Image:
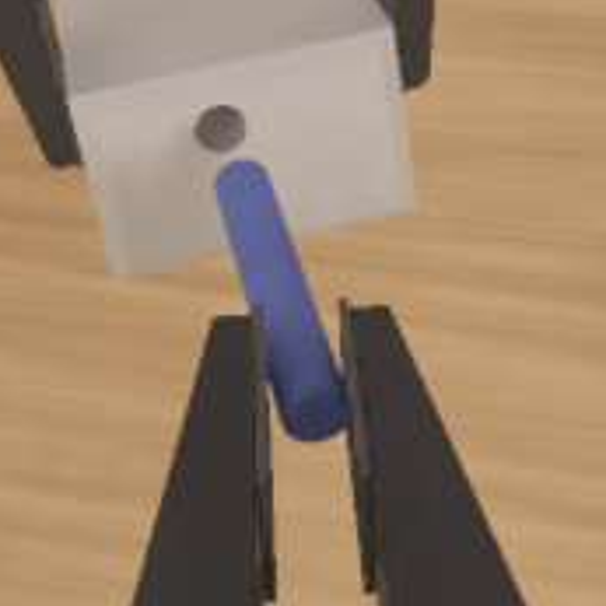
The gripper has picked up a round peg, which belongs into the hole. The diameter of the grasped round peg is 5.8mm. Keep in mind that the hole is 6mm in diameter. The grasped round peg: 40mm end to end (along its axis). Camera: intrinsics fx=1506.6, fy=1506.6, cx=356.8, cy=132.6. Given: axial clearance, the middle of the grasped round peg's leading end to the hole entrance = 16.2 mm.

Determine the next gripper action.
Move the round peg 1.9 mm away from the camera. Then slide it straight in.
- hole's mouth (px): [221, 129]
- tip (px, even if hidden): [241, 181]
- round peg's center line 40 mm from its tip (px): [317, 416]
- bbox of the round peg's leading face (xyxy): [218, 161, 263, 201]
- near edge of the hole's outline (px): [213, 106]
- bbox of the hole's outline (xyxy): [194, 105, 247, 153]
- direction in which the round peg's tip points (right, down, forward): [-0.22, -0.44, 0.87]
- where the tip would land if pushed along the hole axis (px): [219, 114]
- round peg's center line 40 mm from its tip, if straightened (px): [317, 416]
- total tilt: 0 deg
